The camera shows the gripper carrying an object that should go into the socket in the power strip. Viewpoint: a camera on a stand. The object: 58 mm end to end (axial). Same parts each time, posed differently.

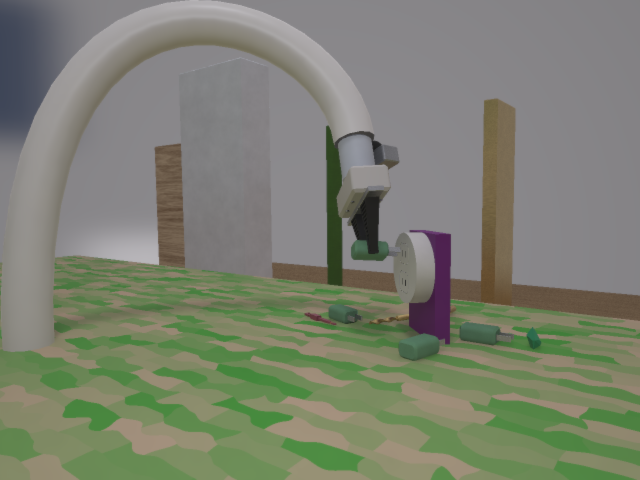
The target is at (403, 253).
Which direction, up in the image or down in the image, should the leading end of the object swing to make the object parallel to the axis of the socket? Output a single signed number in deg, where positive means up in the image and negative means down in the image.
4

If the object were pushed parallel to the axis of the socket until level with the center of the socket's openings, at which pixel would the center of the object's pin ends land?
(402, 251)

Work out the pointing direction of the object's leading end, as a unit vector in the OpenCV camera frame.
[0.99, 0.04, 0.17]

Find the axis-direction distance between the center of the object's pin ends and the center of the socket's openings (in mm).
5.1

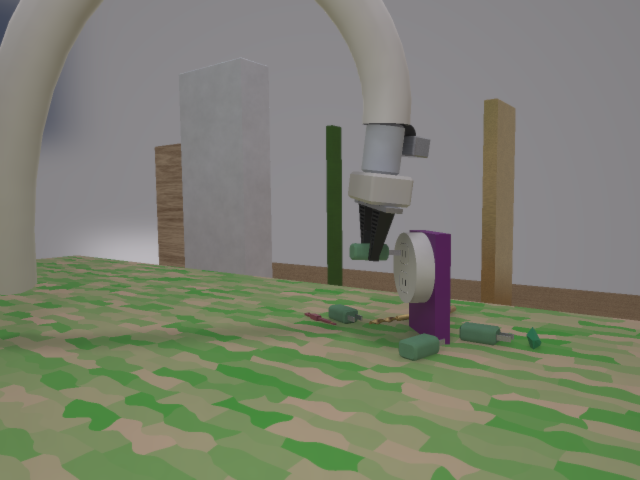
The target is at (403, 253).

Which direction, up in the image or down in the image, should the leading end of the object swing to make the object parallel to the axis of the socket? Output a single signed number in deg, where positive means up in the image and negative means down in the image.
3

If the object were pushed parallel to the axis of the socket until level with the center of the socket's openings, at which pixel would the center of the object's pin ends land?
(407, 252)

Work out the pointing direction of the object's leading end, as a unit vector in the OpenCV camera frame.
[0.98, 0.03, 0.20]

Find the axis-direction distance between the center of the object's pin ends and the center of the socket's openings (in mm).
11.0

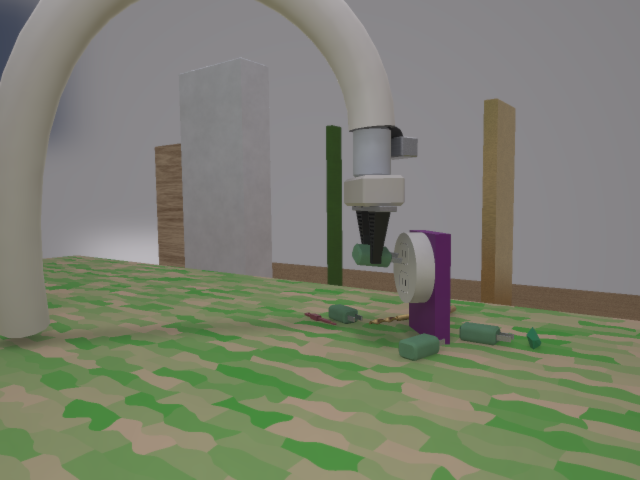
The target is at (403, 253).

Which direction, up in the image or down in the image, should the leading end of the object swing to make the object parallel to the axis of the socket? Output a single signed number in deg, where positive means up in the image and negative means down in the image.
6

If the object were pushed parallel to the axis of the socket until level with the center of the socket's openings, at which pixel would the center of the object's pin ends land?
(406, 258)

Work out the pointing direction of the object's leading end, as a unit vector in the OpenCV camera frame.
[0.95, 0.09, 0.30]

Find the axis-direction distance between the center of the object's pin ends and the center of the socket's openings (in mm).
8.1

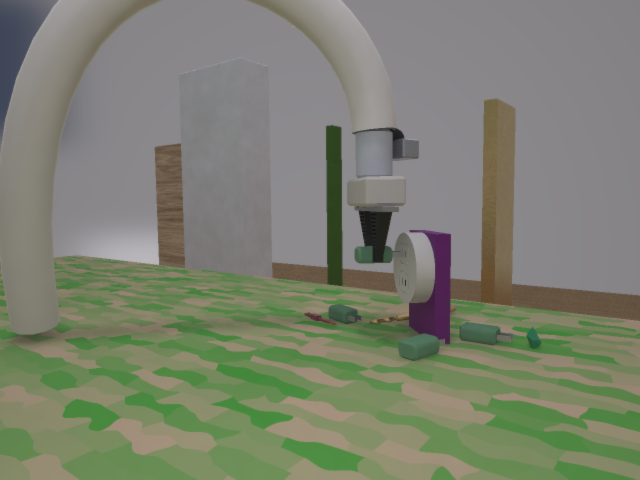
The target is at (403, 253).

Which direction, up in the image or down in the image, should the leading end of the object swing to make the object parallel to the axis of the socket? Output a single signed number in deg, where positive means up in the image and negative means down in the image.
0

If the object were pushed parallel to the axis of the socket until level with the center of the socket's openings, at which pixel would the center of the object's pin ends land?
(403, 253)

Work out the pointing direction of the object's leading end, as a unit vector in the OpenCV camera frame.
[0.99, -0.02, 0.16]

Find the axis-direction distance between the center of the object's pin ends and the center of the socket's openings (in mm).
1.6

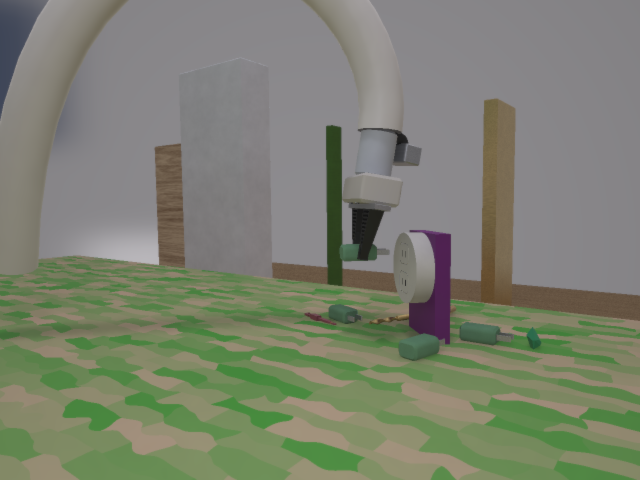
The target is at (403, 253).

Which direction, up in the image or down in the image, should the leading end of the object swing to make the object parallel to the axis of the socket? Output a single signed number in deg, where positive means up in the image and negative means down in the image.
0

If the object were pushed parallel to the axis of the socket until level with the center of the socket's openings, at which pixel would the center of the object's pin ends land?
(402, 251)

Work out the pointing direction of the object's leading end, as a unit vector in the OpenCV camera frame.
[0.99, -0.02, 0.16]

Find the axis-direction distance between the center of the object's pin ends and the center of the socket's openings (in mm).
19.2

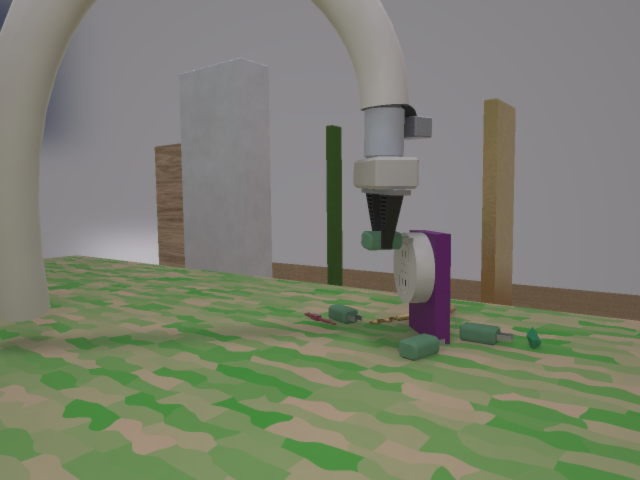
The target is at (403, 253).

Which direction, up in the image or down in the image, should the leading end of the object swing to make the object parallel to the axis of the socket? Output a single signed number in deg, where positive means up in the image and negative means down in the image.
0

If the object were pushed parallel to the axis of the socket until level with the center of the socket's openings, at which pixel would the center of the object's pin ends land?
(411, 239)

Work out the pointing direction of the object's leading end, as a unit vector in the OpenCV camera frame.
[0.94, -0.02, 0.34]

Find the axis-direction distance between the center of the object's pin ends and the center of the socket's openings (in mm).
1.5

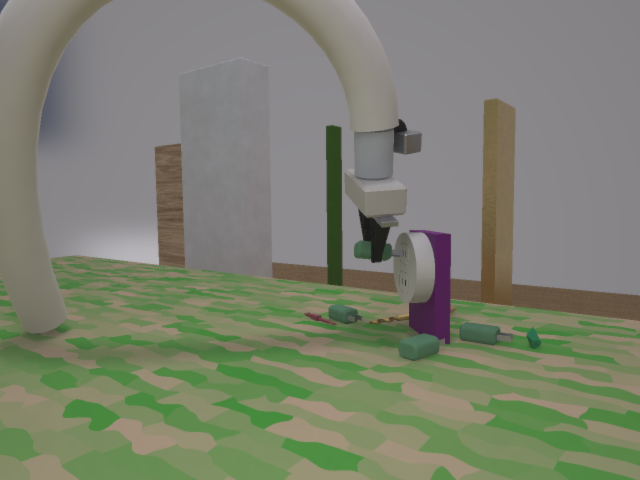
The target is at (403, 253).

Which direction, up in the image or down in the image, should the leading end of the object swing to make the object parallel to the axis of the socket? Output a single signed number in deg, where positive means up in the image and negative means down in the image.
7

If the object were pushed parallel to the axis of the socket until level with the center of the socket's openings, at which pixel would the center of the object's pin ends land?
(404, 253)

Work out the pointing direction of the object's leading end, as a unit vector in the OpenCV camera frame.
[0.98, 0.10, 0.17]

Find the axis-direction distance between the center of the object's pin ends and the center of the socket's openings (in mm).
2.7
